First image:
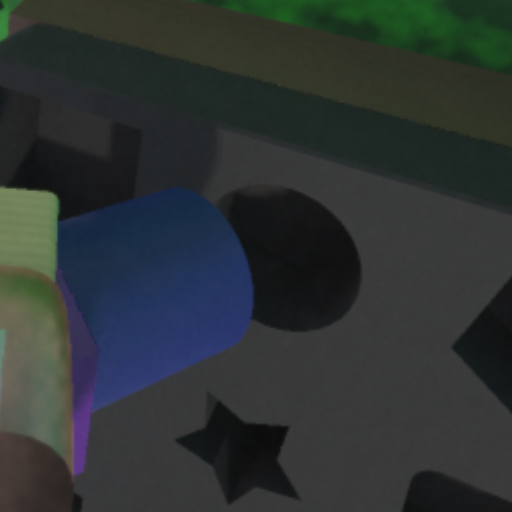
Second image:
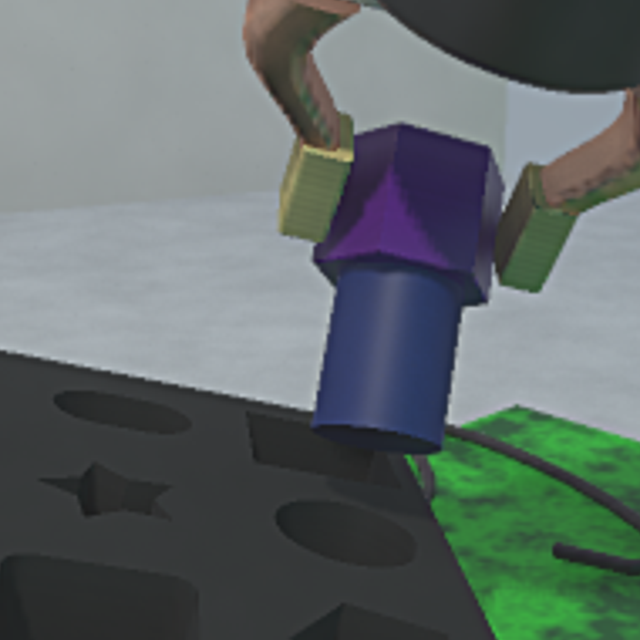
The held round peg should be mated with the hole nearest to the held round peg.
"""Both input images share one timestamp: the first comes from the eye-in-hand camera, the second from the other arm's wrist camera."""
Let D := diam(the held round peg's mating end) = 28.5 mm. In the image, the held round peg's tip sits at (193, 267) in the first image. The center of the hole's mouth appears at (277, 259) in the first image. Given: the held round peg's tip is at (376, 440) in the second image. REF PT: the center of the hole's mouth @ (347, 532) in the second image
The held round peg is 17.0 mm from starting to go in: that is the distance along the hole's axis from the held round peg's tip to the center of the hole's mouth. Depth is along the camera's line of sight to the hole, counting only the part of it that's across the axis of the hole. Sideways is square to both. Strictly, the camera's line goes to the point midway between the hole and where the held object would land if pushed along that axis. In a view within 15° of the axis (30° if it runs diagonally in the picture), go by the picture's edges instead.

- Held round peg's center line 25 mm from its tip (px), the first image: (78, 310)
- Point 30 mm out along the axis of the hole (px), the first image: (231, 354)
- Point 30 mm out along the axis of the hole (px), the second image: (384, 397)
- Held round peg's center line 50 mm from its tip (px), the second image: (411, 222)
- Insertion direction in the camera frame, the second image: [-0.26, 0.94, 0.22]
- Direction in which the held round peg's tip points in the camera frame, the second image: [-0.15, 0.96, -0.25]
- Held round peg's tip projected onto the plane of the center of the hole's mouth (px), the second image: (356, 512)
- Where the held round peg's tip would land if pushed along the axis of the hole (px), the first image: (221, 222)
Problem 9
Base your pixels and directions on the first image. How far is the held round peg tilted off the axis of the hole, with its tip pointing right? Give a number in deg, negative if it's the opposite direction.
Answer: 27
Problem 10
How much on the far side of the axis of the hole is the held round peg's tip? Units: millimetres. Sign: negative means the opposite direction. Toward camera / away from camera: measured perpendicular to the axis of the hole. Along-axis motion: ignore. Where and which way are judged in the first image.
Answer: -1
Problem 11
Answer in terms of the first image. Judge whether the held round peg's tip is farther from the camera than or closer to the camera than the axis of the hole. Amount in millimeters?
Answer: Closer, 1 mm
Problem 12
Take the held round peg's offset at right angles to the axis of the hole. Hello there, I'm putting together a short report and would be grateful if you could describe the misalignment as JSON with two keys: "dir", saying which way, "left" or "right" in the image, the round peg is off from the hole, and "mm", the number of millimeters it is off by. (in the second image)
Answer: {"dir": "right", "mm": 1}
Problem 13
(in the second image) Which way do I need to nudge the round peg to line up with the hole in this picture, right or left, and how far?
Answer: Left, 1 mm
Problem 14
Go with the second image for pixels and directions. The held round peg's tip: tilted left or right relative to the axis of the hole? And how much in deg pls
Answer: Right, 6°
